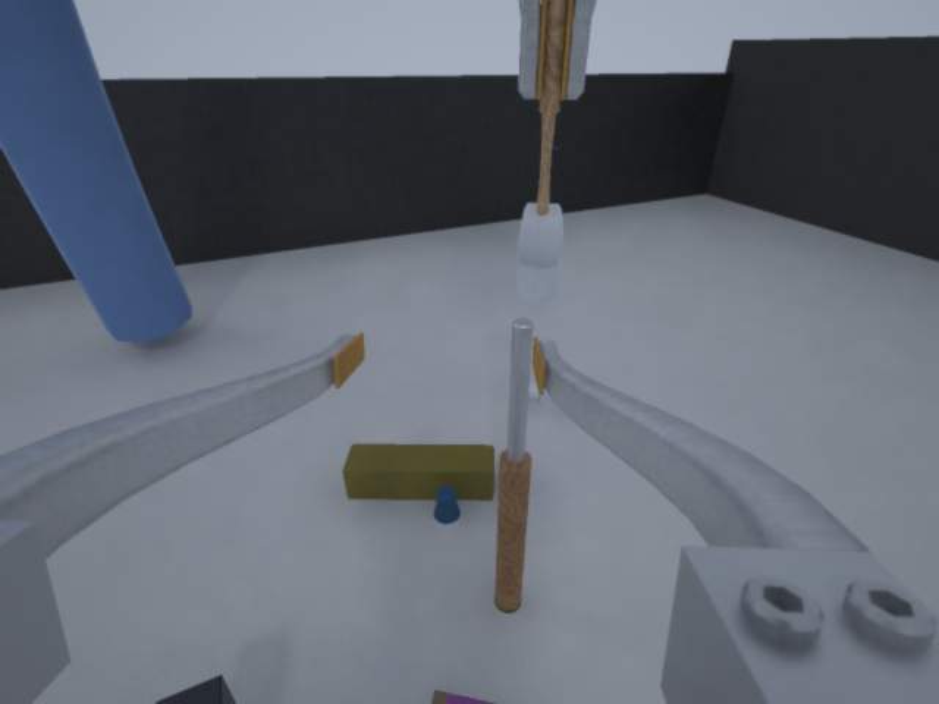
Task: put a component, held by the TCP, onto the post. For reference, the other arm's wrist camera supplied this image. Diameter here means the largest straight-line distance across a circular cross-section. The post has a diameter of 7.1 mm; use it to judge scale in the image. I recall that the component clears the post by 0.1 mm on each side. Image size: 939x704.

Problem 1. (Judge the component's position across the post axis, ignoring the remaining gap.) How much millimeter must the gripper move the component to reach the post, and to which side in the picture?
4.2 mm to the left
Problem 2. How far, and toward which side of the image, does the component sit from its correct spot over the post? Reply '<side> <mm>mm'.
right 4.2mm
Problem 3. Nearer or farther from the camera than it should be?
farther
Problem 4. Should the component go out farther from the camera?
No
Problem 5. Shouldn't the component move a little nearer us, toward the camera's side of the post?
Yes
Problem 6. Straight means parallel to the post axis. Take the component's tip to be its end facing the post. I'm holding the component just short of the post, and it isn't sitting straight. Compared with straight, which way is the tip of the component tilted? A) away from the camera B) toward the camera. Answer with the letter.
A
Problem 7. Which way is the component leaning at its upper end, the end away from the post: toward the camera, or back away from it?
Toward the camera
